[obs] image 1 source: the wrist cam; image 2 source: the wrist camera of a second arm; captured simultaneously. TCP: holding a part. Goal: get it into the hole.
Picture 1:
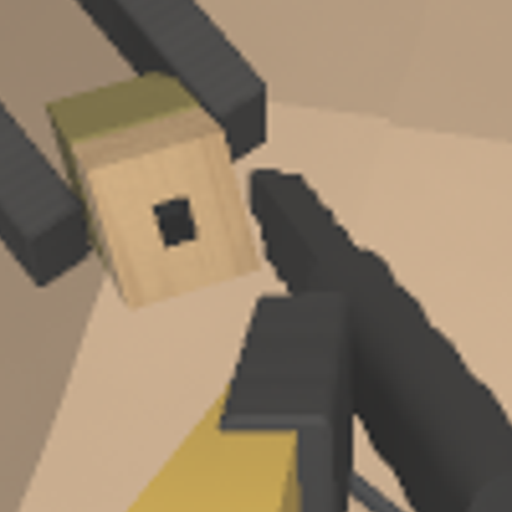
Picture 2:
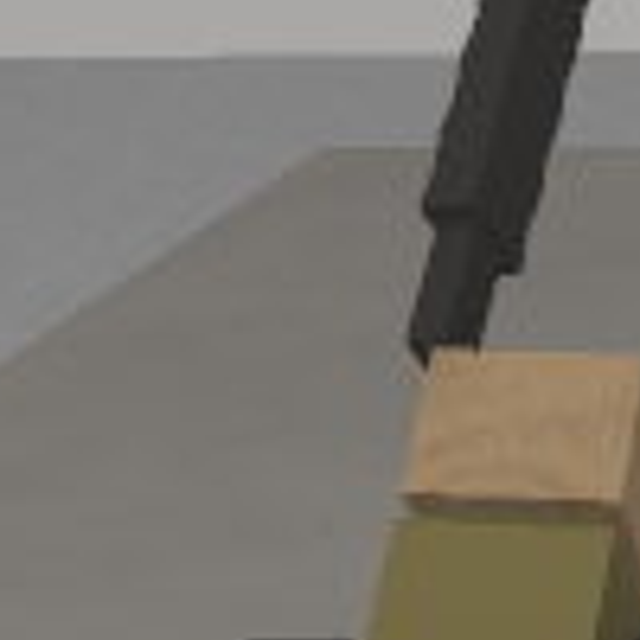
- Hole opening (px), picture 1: (175, 221)
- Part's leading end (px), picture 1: (263, 189)
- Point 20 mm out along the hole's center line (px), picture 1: (218, 282)
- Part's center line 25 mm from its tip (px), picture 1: (319, 266)
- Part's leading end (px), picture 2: (438, 360)
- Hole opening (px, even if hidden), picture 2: (565, 418)
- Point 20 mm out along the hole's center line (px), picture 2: (617, 161)
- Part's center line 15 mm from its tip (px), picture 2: (490, 168)
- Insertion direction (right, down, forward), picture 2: [-0.16, 0.90, -0.42]
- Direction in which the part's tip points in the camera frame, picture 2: [-0.19, 0.89, -0.41]
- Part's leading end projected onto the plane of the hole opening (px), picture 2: (429, 400)
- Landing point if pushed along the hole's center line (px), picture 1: (256, 180)

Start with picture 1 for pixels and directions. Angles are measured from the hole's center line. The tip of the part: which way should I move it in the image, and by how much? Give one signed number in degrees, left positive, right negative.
2°

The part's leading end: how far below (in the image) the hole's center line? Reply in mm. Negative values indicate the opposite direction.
-3.3

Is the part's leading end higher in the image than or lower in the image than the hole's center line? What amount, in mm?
3.3 mm higher

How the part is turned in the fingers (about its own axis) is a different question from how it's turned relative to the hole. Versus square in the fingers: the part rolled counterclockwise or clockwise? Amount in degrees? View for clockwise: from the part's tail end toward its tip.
Can't tell exactly from this view: somewhere between 18 deg clockwise and 12 deg counterclockwise. I'd look again from closer, or from another side.

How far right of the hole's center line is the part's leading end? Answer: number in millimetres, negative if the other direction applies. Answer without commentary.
8.0

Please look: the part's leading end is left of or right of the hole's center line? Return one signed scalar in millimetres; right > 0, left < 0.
8.0

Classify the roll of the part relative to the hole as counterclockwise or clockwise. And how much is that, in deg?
Hard to tell from this view: probably between 35 deg clockwise and 5 deg clockwise. I'd look again from closer, or from another side.

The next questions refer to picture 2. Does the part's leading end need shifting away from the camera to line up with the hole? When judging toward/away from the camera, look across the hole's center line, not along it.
No

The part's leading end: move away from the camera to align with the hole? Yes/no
No
